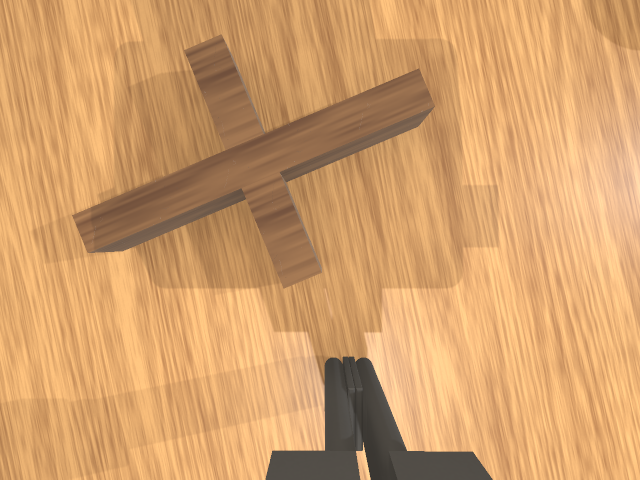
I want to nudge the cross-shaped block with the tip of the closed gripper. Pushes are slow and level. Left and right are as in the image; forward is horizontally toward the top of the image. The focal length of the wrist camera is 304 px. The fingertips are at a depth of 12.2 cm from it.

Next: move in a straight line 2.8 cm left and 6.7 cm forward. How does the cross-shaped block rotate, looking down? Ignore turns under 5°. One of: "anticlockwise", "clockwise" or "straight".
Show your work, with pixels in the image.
The push goes from [348, 380] to [278, 213].
In the image, it goes mostly up.
The center of mass is at [258, 167].
The push's line passes through the center of mass.
Pushing up, through the center of mass, slides it with almost no turn.
Answer: straight

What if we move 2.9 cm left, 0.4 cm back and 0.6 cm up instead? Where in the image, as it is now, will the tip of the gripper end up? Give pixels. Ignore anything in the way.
[273, 399]
